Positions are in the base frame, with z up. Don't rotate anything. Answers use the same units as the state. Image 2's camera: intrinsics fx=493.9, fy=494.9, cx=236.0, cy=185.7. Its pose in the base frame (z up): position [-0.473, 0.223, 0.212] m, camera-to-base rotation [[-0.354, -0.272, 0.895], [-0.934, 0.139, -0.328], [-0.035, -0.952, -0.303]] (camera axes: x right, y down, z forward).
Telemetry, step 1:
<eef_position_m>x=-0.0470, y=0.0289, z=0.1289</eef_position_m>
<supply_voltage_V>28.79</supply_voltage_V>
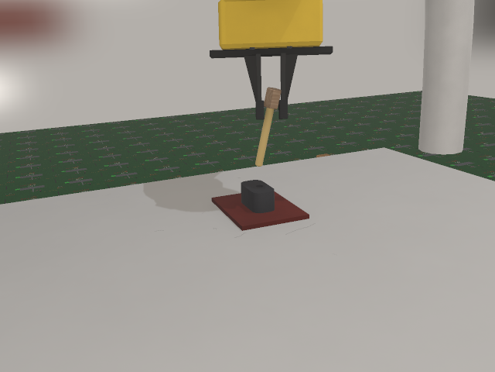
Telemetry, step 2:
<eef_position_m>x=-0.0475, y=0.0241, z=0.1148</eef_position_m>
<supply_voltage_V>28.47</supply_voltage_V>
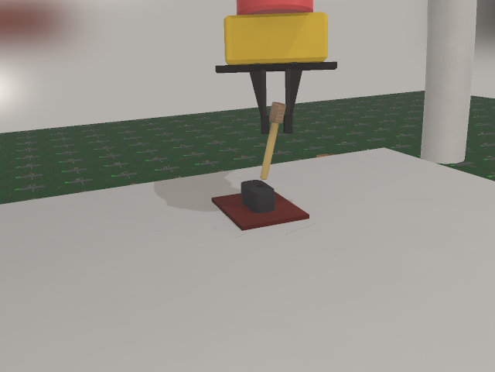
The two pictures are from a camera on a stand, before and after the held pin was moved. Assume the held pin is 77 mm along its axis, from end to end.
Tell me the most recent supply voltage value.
28.47 V
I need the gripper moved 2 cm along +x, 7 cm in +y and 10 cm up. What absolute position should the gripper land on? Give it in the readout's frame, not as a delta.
x=-0.0275, y=0.0941, z=0.2148
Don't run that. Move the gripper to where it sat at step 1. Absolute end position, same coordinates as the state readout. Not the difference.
x=-0.0470, y=0.0289, z=0.1289
